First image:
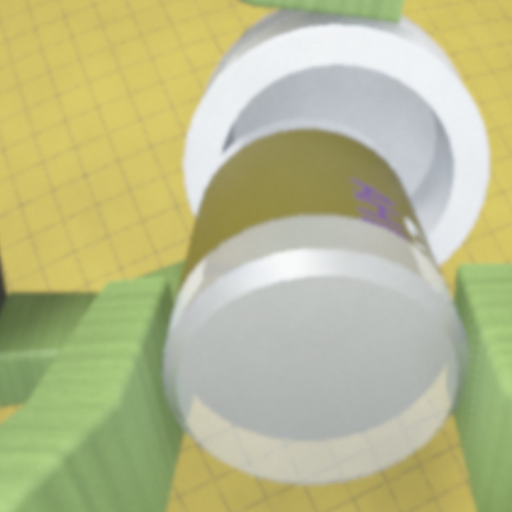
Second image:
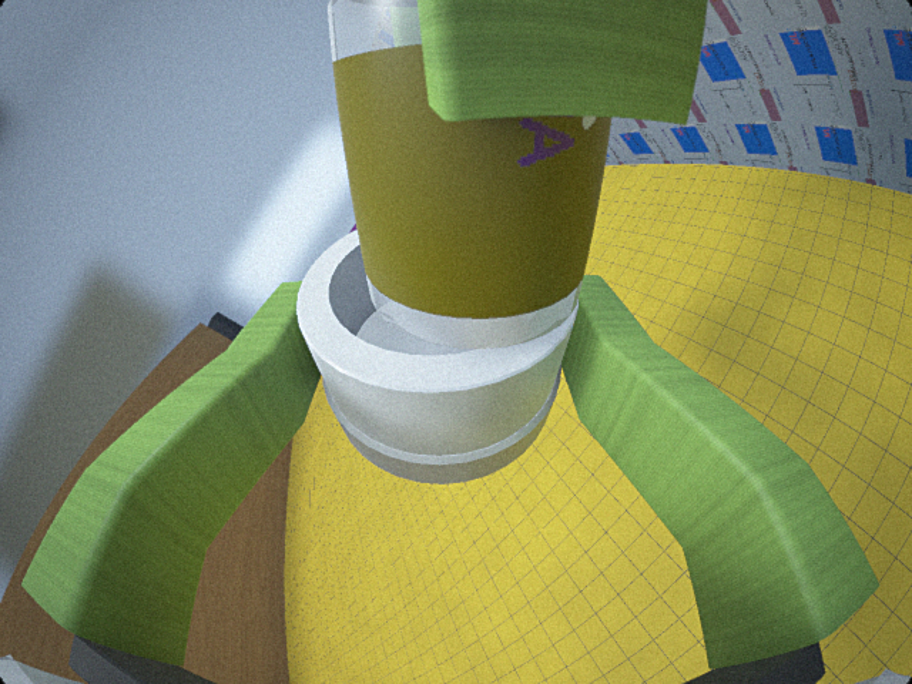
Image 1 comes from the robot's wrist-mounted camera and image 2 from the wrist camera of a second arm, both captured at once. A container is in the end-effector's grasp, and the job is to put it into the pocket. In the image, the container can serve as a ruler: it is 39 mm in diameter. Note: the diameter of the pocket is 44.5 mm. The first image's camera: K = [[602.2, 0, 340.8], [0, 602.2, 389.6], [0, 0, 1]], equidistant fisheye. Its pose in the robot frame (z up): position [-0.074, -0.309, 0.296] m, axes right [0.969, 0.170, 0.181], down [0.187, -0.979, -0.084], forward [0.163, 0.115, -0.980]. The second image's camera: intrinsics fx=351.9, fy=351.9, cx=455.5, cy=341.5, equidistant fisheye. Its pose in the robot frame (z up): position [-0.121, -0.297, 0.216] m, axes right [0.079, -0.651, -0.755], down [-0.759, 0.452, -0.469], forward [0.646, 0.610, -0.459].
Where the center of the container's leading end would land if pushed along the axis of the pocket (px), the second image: x=474, y=288
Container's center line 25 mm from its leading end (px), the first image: x=308, y=281
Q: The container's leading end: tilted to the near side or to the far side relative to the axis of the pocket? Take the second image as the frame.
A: Near side
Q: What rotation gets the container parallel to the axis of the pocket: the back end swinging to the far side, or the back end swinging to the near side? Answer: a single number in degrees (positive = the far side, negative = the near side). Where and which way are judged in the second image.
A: -3
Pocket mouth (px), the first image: x=337, y=177
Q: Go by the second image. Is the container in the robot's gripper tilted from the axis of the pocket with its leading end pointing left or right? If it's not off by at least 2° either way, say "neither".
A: neither
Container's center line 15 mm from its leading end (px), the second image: x=475, y=209
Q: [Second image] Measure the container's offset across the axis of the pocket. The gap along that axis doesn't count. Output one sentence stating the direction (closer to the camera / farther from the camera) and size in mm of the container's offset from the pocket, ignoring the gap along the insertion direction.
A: The container is 5.5 mm closer to the camera.
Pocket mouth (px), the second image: x=436, y=271
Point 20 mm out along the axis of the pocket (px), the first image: x=340, y=226
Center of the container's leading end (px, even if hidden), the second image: x=474, y=283
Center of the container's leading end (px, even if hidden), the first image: x=303, y=212
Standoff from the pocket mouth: 1.2 mm
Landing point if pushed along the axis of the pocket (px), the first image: x=303, y=209
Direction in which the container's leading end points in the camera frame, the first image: [-0.09, -0.68, 0.73]
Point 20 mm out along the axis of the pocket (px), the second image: x=431, y=179
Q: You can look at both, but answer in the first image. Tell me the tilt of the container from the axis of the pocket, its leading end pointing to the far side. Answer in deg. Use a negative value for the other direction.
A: 0
